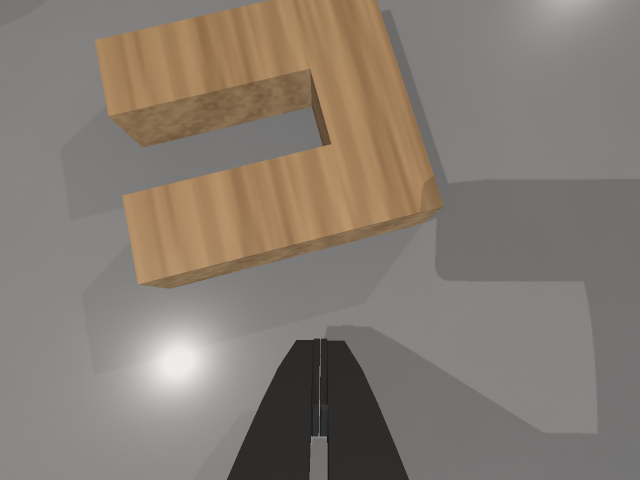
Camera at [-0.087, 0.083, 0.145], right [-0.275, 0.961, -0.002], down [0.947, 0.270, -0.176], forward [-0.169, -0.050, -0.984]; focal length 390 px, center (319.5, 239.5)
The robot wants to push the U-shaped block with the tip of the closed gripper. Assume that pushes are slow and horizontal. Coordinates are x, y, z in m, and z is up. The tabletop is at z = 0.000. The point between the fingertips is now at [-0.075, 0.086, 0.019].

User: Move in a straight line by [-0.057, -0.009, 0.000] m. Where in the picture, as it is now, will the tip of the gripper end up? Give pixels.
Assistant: [340, 176]

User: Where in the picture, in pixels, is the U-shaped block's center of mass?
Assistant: [278, 133]

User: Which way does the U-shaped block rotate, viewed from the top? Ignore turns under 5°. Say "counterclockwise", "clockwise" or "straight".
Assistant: counterclockwise

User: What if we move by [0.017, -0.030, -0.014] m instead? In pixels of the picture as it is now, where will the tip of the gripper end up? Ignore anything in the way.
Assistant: [224, 372]

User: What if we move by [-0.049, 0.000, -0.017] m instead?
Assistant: [355, 218]
